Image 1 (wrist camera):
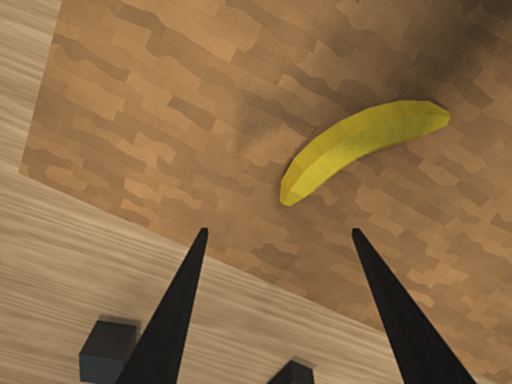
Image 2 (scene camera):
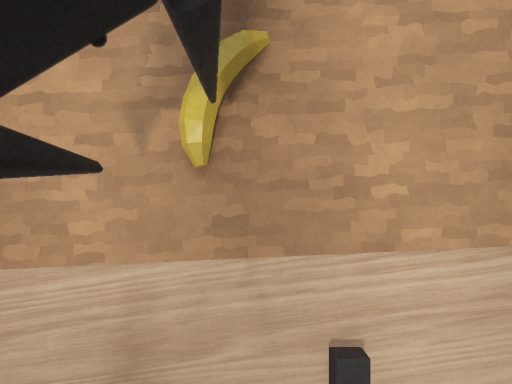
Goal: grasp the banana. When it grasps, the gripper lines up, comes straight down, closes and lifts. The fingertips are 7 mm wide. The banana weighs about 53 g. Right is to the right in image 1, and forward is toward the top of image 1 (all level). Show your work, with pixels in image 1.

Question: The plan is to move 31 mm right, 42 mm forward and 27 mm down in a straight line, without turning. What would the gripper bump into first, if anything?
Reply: Path of the gripper's tip: [279, 231] to [335, 143]
Height above the table: 74 mm to 47 mm
Nothing is in the way.
Answer: Nothing
